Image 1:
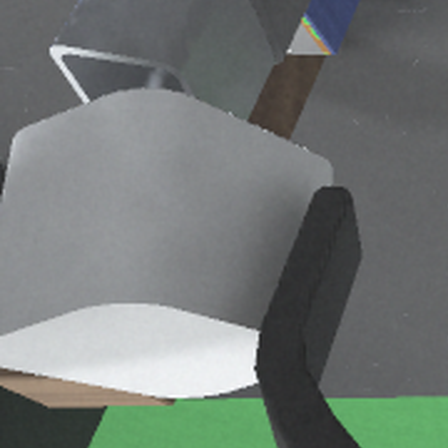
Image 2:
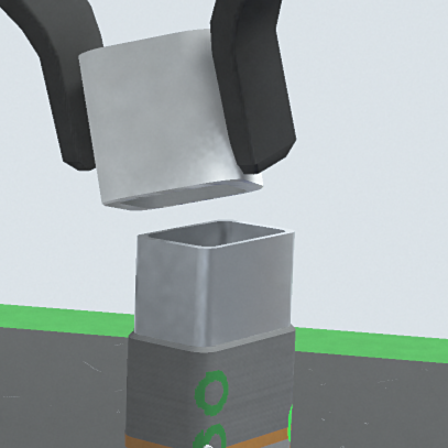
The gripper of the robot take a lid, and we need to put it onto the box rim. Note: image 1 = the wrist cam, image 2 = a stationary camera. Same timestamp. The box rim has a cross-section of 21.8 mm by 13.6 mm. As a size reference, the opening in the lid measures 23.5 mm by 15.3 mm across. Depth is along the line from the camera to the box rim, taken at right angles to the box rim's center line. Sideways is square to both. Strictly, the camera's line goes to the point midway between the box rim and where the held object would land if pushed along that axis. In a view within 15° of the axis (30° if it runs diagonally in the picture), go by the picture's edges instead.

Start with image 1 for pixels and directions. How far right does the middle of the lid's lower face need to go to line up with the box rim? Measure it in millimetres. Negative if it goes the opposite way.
-5.6
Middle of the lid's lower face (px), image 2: [184, 196]
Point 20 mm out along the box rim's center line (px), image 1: [51, 282]
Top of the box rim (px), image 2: [216, 233]
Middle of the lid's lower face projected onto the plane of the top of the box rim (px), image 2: [183, 227]

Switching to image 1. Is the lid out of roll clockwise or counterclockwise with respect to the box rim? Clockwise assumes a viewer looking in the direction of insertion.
Counterclockwise
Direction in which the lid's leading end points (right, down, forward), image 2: [0.16, 0.99, -0.02]
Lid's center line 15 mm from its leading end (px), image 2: [168, 94]
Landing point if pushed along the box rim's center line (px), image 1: [201, 119]
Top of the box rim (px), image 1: [144, 108]
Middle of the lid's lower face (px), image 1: [183, 155]

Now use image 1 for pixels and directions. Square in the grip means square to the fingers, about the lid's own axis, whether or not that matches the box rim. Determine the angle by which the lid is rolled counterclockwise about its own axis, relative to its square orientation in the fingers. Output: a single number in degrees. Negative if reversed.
28.2

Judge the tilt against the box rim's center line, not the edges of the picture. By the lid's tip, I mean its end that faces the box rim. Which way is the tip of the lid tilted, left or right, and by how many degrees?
Left, 16.9 degrees

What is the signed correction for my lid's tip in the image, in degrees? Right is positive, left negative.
16.9°
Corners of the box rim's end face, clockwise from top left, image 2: [130, 236], [225, 218], [300, 230], [207, 249]
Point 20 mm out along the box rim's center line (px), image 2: [222, 92]
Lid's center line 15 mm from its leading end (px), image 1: [168, 292]

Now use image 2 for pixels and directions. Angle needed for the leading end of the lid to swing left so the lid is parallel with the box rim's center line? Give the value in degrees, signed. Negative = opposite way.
11.2

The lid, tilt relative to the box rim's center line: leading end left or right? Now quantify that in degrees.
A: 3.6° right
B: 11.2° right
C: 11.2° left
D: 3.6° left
B
